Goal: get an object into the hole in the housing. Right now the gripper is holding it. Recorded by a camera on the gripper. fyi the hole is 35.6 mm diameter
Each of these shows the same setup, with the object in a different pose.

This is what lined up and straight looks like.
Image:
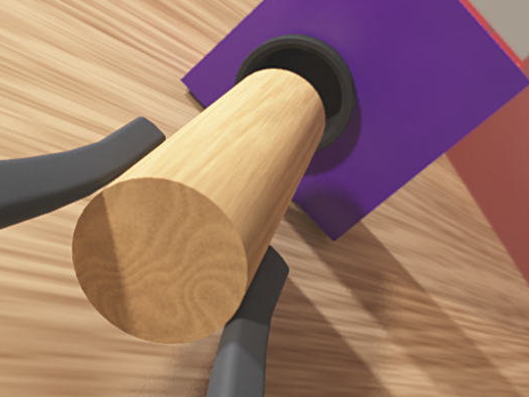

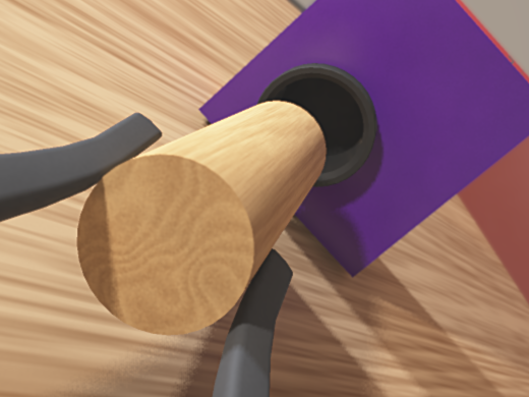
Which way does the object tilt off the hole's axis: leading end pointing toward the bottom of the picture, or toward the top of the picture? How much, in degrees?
5.8° down
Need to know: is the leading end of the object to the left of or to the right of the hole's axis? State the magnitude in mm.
8.2 mm left
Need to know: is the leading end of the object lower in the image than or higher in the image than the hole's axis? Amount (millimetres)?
2.1 mm lower
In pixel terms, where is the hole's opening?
(313, 127)
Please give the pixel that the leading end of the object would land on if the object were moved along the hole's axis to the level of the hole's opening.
(291, 132)
